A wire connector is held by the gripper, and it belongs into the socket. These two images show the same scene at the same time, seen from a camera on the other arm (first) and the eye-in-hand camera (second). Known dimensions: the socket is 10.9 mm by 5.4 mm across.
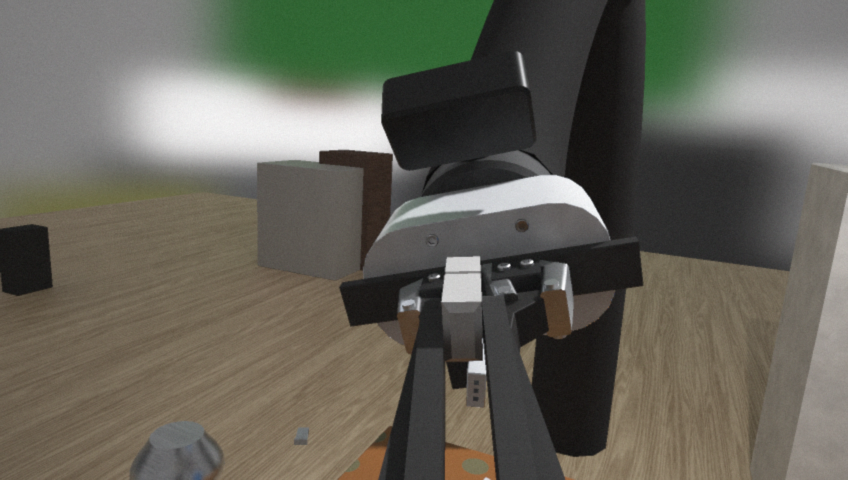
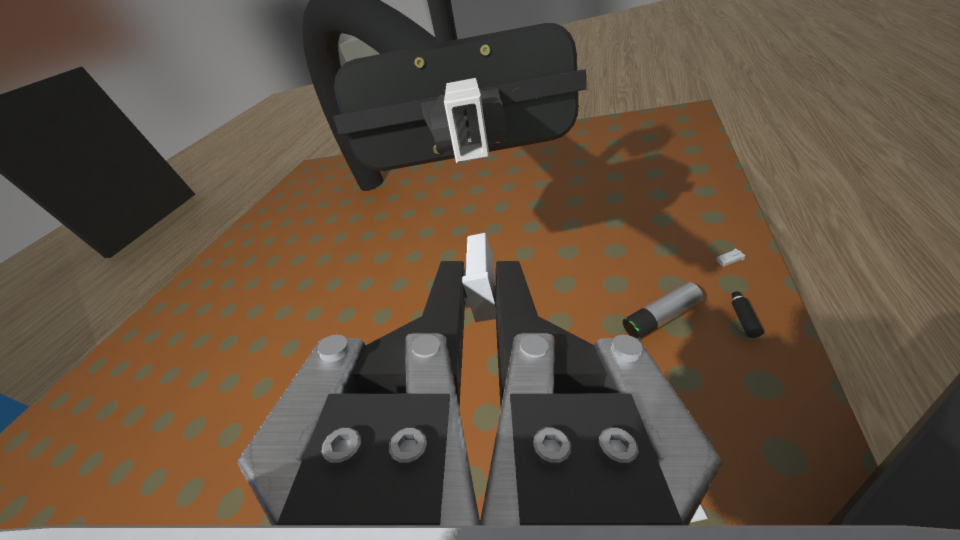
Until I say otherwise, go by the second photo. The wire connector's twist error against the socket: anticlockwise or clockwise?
The twist error is anticlockwise.

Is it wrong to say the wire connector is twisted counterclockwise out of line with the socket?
No

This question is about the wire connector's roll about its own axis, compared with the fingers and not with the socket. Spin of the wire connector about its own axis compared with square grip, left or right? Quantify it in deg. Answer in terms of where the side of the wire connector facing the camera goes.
13.0 degrees left

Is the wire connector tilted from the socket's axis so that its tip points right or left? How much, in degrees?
3.0 degrees right

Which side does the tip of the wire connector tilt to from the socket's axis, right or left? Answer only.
Right

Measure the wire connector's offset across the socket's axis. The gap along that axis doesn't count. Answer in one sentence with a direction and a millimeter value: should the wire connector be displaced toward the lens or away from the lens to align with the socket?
It should be displaced 31 mm toward the lens.

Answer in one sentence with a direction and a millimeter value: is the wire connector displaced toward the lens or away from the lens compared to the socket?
It is displaced 31 mm away from the lens.
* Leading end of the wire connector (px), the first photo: (476, 390)
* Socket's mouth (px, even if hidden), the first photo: (464, 282)
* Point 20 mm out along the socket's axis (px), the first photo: (465, 253)
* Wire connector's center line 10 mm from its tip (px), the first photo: (477, 370)
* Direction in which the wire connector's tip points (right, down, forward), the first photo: [-0.13, 0.33, -0.93]
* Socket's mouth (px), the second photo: (467, 131)
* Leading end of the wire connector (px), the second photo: (481, 250)
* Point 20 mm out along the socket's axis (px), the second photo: (470, 160)
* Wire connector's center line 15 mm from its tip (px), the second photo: (481, 284)
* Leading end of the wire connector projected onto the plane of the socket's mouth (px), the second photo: (480, 250)
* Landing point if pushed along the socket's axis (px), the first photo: (476, 391)
